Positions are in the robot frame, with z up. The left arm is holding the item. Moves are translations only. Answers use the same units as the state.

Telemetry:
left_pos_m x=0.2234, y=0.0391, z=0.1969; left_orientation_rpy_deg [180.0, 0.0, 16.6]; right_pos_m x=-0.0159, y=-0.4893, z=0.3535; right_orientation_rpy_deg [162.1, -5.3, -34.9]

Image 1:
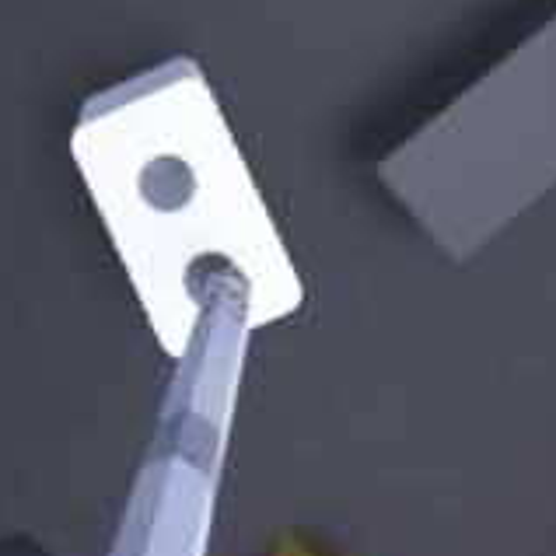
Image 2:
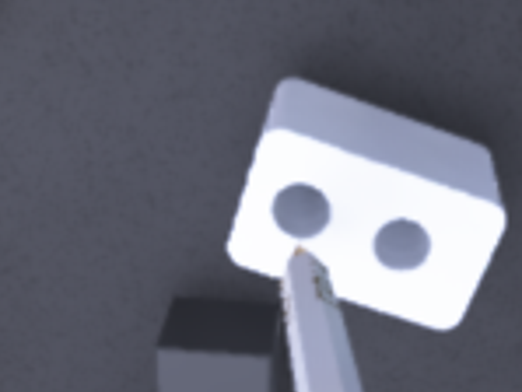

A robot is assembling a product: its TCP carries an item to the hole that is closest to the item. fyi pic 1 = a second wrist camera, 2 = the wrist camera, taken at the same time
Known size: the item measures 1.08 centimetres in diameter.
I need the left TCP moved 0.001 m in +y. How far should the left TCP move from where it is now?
x=0.0000, y=0.0010, z=0.0000
